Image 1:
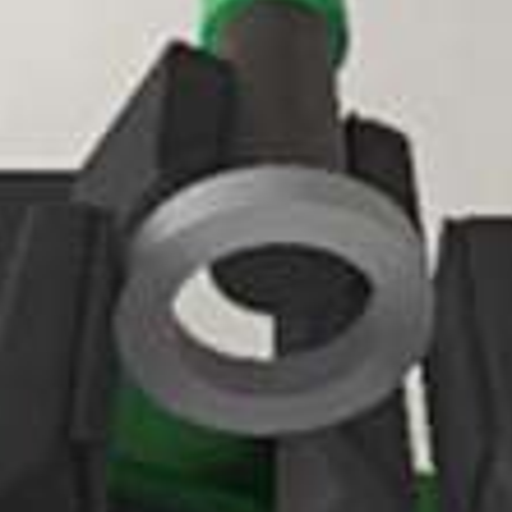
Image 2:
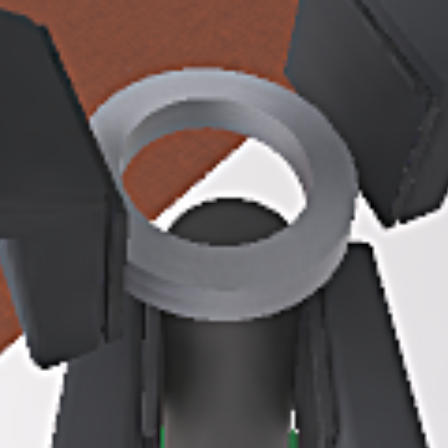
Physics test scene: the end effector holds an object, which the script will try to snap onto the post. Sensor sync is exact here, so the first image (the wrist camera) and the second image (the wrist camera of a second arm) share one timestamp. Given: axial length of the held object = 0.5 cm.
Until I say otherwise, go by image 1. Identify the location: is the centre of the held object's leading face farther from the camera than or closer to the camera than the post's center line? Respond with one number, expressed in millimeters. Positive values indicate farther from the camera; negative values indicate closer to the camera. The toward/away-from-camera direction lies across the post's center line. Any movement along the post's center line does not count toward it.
-3.1
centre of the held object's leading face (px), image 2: [212, 196]
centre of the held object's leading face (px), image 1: [272, 283]
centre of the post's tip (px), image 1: [281, 260]
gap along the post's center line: 6.4 mm
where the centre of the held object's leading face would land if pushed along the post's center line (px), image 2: [211, 236]
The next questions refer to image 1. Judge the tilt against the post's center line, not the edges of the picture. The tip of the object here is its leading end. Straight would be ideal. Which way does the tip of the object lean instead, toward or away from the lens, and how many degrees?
Toward the lens, 2°
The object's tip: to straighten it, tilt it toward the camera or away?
Away, by 2°.
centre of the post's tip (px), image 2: [232, 253]
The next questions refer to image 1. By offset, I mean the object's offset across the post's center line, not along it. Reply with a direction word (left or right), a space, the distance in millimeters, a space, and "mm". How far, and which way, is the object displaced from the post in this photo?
left 0.9 mm
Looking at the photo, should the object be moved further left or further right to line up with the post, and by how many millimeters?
Further right, 0.9 mm
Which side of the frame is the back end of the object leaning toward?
Right
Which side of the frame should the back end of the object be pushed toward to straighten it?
Left
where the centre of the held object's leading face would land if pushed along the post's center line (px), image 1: [271, 237]
